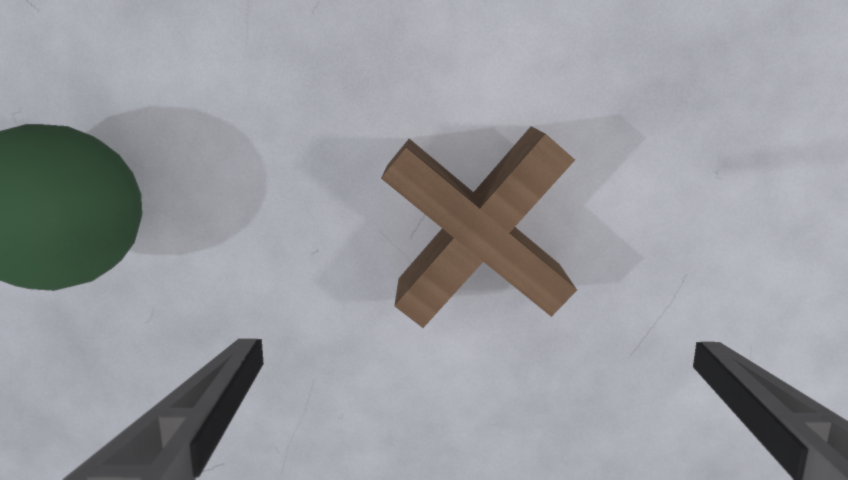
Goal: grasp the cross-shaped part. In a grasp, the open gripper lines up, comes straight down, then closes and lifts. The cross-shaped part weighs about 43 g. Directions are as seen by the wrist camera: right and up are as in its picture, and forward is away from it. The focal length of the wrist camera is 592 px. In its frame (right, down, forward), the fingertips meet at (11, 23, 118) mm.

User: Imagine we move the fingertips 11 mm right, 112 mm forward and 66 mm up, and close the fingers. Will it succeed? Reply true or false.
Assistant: false

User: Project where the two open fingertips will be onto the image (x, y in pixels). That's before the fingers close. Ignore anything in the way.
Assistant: (370, 127) and (591, 128)
